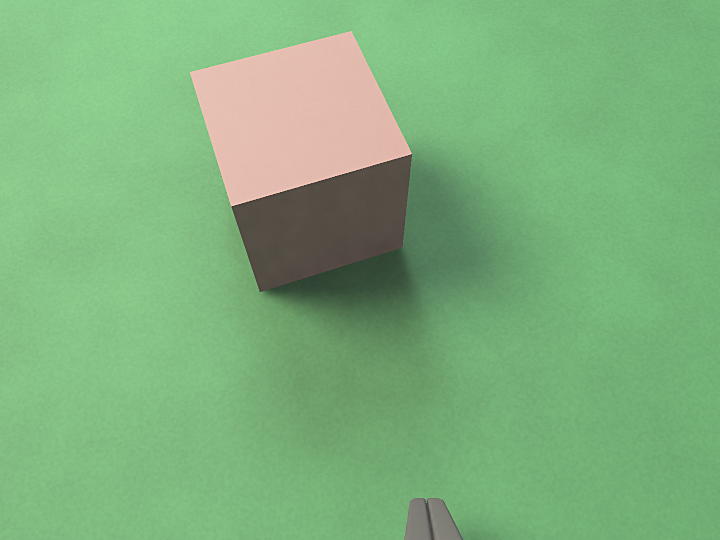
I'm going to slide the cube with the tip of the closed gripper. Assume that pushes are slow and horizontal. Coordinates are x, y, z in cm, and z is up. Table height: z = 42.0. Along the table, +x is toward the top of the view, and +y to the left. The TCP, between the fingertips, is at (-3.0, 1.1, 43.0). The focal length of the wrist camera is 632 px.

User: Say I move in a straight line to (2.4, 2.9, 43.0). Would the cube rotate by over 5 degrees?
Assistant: No

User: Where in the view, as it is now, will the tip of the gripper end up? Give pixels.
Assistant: (322, 225)

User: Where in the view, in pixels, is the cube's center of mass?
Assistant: (303, 166)

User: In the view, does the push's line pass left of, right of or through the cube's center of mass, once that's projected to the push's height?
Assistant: Through it

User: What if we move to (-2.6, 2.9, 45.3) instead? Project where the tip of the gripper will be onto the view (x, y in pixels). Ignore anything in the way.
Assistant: (302, 456)

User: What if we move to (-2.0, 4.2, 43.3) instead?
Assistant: (235, 441)

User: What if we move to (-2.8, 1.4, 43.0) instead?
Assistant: (404, 496)

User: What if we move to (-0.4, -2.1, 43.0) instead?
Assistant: (594, 354)

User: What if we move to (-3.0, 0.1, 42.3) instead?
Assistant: (476, 515)

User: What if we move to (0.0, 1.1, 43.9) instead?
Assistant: (421, 316)
